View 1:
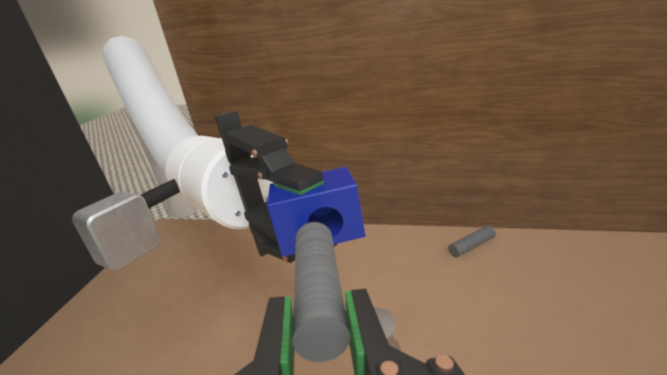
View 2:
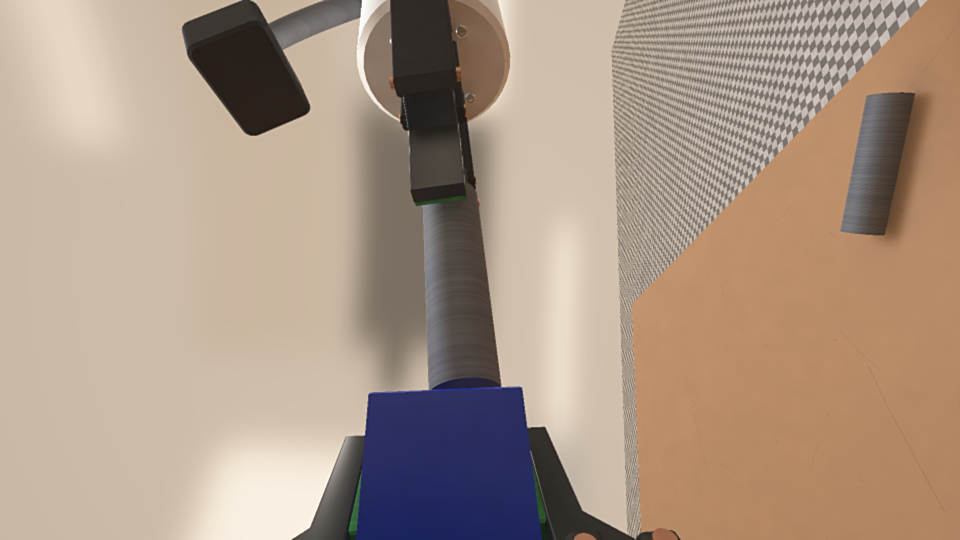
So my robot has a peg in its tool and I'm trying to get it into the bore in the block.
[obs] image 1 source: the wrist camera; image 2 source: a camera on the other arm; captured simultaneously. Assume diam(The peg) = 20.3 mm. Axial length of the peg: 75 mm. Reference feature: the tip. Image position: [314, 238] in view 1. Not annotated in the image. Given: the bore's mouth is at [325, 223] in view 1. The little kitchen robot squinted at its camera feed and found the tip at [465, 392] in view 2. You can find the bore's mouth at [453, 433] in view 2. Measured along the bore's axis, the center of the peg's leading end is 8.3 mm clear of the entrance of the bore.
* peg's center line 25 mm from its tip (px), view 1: [315, 262]
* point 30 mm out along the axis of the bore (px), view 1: [332, 250]
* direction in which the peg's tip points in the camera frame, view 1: [-0.09, -0.33, 0.94]
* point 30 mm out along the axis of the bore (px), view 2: [450, 339]
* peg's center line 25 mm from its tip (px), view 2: [459, 314]
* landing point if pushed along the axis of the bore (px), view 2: [466, 421]
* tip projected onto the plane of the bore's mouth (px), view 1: [312, 231]

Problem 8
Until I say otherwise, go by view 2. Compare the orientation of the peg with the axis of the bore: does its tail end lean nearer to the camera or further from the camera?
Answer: nearer

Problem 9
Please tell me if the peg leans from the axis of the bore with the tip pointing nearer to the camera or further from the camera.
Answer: further

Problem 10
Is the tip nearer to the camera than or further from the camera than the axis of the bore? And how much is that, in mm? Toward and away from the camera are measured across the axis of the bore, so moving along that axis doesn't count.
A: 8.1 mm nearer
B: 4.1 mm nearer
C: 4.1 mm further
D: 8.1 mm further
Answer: A

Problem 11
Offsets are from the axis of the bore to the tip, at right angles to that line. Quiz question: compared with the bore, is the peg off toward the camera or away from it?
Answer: Toward it

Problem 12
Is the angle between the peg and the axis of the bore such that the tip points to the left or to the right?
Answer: right

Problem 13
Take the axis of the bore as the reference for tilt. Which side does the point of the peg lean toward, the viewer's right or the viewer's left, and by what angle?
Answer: The viewer's right, 1.7°
